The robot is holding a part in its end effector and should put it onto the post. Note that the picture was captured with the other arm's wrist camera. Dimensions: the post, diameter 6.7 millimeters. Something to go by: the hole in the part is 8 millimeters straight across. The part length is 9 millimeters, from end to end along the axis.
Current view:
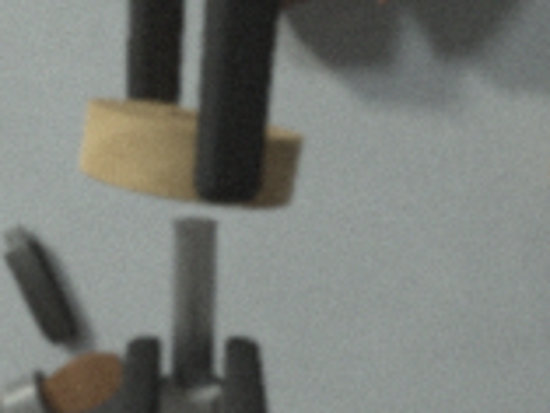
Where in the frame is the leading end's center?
(185, 184)
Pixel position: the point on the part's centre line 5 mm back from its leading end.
(192, 147)
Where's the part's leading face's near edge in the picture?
(186, 202)
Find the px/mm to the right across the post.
7.1
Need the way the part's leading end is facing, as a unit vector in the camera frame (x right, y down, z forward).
[-0.16, 0.94, 0.29]
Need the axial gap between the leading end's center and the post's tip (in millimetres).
6 mm
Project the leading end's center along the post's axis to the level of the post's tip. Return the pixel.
(185, 229)
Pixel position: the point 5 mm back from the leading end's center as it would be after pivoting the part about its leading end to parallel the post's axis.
(186, 147)
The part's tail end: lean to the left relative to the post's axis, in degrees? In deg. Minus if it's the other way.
-9
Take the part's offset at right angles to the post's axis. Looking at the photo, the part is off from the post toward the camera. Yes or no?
Yes
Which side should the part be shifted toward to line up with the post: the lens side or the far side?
the far side
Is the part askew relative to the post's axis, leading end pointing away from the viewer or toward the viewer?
toward
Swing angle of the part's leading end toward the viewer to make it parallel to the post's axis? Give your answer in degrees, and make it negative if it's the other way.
-3
